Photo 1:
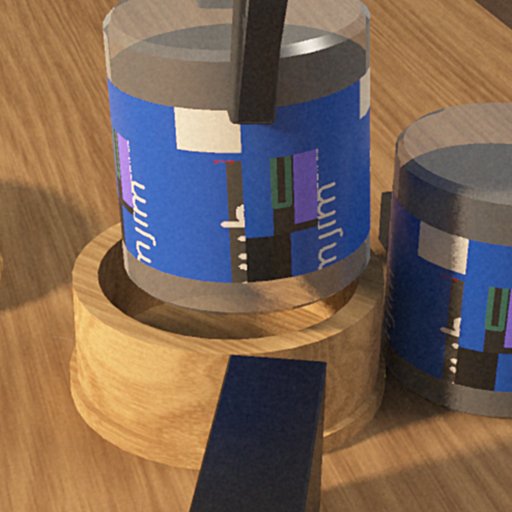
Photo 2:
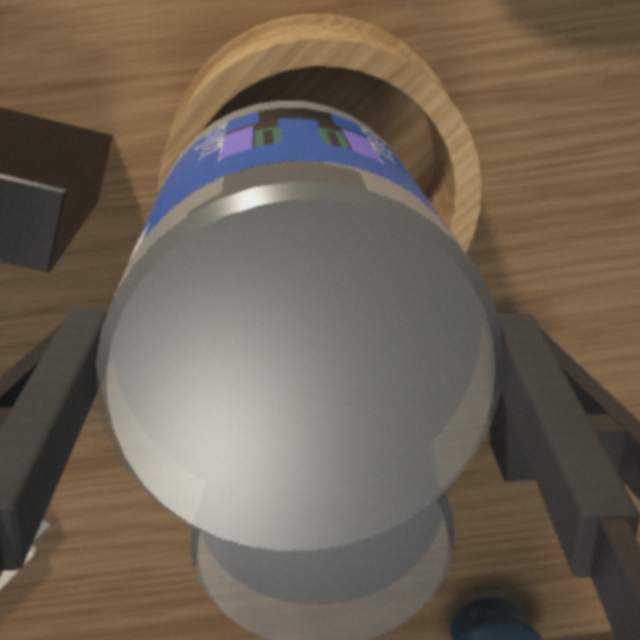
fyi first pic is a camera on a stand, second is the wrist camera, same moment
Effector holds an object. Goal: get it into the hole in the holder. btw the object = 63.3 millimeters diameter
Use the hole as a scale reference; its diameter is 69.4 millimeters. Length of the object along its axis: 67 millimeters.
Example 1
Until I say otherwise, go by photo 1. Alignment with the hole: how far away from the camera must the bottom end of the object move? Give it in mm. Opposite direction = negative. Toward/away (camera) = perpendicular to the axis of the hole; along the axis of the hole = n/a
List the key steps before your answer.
Photo 1: leading end at (247, 259), hole at (229, 270)
Photo 2: leading end at (287, 225), hole at (320, 199)
Let g be the gap along the axis, d the offset away from photo 1's camera, and s the offset to the right in photo 1
s ≈ 4.9 mm
In photo 1 it looks 3.0 mm out along the axis: 0.87 g + 0.49 d = 3.0
In photo 2 it looks -8.9 mm across the axis (right is positive): 0.97 d - 0.26 s = -8.9
Solving: g = 7.9 mm, d = -7.9 mm
So: 7.9
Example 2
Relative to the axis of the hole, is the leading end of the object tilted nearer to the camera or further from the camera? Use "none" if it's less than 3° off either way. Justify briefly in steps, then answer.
If it were straight, the object would be seen about 61° from end-on
It's seen about 63° from end-on
Its back end leans 63 - 61 = 2° further from the camera, so its leading end points nearer to the camera
So: none
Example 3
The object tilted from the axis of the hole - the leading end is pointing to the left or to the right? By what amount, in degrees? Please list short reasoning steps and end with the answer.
Leading end at (247, 259)
30 mm back along its center line: (242, 152)
If it were straight, that would be at (249, 153)
The difference has a component of 6.5 px to the left
At about 4.03 px/mm, that's 6.5 / 4.03 = 1.6 mm
Its back end leans asin(1.6 / 30) = 3° that way, so its leading end points to the right
So: Right, 3°
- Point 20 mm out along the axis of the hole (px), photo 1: (229, 203)
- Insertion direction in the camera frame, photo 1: [-0.03, 0.87, 0.49]
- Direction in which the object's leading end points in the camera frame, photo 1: [0.03, 0.88, 0.47]
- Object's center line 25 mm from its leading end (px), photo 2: (292, 268)
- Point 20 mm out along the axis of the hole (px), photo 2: (324, 232)
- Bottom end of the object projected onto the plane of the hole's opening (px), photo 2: (287, 213)
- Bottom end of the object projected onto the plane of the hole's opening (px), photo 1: (247, 285)
